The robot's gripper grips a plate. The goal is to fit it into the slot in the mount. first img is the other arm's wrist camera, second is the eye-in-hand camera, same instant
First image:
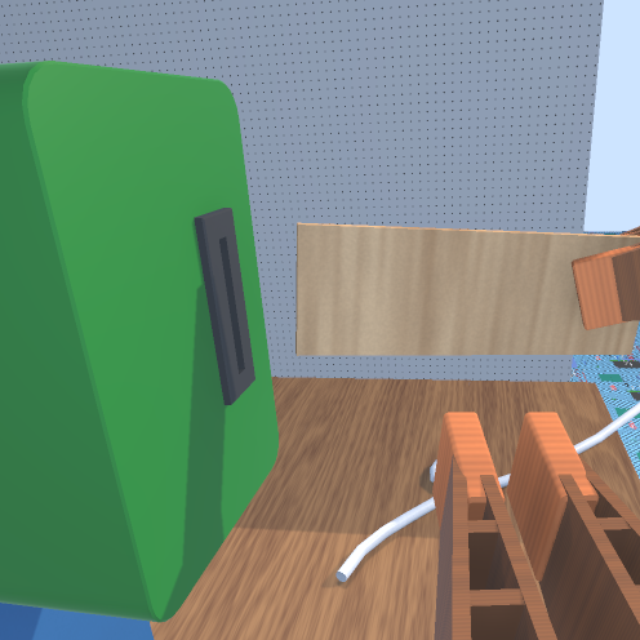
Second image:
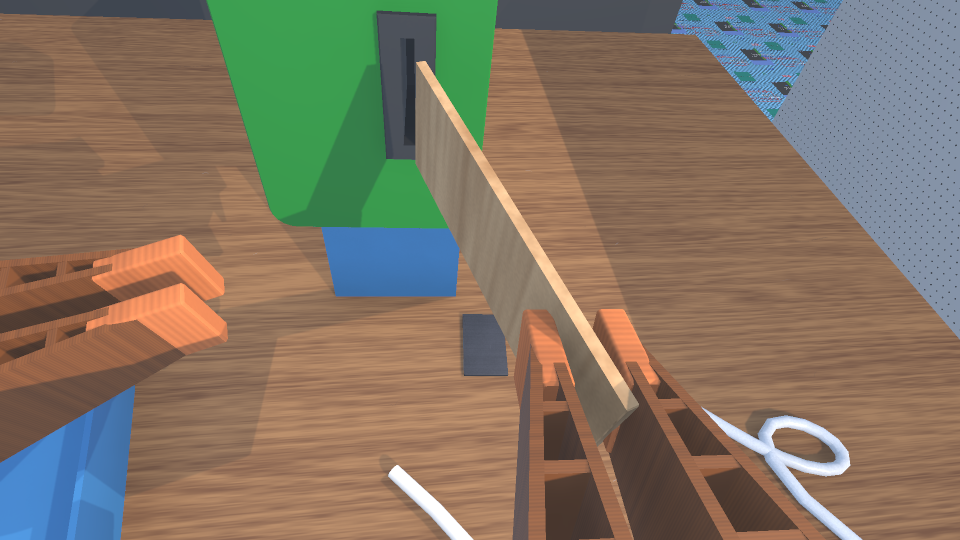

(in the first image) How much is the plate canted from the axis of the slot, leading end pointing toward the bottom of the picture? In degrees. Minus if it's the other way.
0
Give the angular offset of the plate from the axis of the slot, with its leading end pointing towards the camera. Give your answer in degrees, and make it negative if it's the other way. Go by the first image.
22
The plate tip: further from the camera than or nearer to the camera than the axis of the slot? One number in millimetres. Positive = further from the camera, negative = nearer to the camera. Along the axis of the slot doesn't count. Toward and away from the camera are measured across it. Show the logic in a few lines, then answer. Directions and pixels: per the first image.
The first image: leading end at [296, 291], slot at [232, 307]
The second image: leading end at [419, 116], slot at [408, 96]
Let g be the gap along the axis, d the offset away from the first image's camera, and s the offset downward in the first image
s ≈ -3.9 mm
In the first image it looks 14.0 mm out along the axis: 0.91 g + 0.42 d + 0.01 s = 14.0
In the second image it looks 3.0 mm across the axis (right is positive): 0.98 d - 0.22 s = 3.0
Solving: g = 14.4 mm, d = 2.2 mm
Answer: 2.2
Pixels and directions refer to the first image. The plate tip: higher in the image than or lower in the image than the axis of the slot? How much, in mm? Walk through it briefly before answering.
Leading end at [296, 291], slot at [232, 307]
Gap along the axis ≈ 14.5 mm
Pushed straight in, it lands at [236, 291]
Its miss has a component of 16.9 px toward the top of the picture
Scale that way ≈ 4.37 px/mm
Offset = 16.9 / 4.37 = 3.9 mm
Answer: 3.9 mm higher
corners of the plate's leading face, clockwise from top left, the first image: [296, 222], [297, 224], [295, 355], [295, 352]
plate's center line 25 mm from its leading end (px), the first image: [403, 293]
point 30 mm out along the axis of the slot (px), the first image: [360, 310]
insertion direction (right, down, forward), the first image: [-0.98, -0.04, 0.19]
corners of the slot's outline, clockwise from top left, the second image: [399, 38], [414, 38], [415, 145], [403, 145]
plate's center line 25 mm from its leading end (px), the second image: [457, 184]
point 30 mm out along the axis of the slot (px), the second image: [405, 163]
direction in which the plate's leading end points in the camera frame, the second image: [-0.40, -0.77, 0.49]
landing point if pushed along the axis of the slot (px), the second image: [420, 86]
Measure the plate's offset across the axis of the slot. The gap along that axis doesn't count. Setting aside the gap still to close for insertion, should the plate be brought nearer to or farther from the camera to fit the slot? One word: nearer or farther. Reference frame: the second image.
farther
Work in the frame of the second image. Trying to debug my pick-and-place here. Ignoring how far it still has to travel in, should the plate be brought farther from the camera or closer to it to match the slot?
Farther
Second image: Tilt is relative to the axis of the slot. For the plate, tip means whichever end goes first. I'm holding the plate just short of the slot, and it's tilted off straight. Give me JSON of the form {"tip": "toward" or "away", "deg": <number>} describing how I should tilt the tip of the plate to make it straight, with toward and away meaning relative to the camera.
{"tip": "away", "deg": 5}
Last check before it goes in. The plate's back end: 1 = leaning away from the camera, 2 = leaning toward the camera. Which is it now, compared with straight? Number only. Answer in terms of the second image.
1
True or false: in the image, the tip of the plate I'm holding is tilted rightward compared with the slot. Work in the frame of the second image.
False
